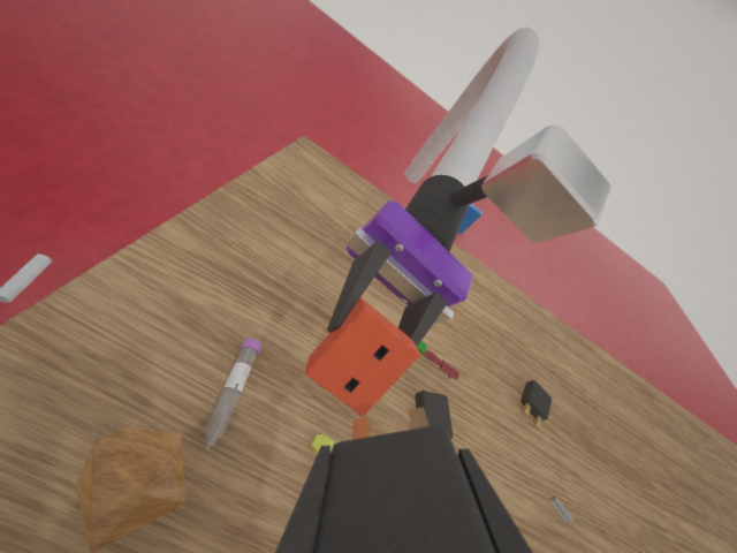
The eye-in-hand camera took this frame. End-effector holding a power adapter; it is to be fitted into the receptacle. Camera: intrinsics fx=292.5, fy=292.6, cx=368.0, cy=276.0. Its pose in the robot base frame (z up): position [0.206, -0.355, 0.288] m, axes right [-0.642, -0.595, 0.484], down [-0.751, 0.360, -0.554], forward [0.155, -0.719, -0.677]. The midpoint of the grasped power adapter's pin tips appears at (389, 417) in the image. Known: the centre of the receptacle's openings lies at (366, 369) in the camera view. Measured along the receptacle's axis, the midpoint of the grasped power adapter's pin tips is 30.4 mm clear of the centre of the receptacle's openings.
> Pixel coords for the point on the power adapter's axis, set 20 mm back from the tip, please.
(392, 454)

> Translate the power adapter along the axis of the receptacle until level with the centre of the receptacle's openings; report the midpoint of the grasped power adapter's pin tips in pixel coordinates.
(379, 378)

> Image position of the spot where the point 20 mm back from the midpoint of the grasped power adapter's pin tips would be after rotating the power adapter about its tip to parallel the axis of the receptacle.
(399, 455)

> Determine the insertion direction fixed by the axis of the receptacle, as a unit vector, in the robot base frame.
[0.34, -0.71, -0.62]

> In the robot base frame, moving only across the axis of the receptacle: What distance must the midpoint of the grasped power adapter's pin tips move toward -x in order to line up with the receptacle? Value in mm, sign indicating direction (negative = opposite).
-7.6

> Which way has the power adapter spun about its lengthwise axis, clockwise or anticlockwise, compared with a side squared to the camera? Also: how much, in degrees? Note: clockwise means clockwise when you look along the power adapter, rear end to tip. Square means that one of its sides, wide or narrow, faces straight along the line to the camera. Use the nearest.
Anticlockwise, 6°

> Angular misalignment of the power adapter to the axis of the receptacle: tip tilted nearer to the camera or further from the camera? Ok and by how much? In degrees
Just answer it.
Further, 3°

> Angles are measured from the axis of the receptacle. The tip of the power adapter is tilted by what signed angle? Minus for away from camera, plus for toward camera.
-3°

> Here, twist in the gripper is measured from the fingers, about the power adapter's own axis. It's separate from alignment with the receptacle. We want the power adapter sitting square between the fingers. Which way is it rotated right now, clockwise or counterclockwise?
Right now it's rotated counterclockwise, by 12°.

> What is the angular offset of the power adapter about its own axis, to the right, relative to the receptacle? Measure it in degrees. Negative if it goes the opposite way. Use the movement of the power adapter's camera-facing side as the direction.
37

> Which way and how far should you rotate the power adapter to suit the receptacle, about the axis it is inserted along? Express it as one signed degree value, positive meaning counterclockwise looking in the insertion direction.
+37°

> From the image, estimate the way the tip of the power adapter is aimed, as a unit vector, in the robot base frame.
[0.25, -0.77, -0.59]

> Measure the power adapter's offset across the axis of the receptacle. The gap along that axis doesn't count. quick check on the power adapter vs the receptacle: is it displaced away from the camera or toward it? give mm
away from the camera, 6.4 mm

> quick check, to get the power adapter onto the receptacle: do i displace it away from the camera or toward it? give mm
toward the camera, 6.4 mm

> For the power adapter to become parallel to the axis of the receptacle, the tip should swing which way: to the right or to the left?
Left
